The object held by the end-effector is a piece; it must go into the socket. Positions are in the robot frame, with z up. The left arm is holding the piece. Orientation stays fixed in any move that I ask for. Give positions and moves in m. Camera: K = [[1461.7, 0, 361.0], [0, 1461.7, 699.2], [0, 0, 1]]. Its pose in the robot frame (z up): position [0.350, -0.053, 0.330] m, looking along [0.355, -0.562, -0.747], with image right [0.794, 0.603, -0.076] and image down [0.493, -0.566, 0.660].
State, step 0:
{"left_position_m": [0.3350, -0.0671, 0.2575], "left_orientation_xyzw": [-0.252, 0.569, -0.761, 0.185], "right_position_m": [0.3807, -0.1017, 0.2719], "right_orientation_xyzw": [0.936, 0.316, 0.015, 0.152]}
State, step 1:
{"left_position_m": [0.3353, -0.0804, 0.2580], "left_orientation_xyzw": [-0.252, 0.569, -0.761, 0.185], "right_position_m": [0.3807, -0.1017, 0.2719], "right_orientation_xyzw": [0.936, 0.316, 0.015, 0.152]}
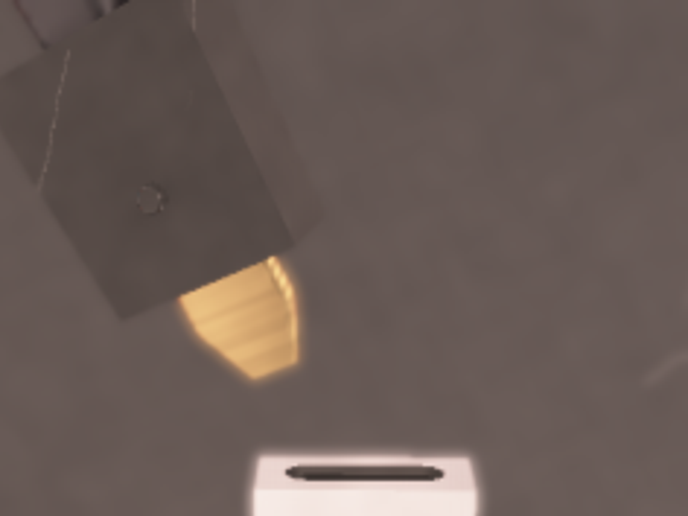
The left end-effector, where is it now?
[0.3353, -0.0804, 0.2580]
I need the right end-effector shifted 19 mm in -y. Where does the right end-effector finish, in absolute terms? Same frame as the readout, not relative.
[0.3807, -0.1207, 0.2719]
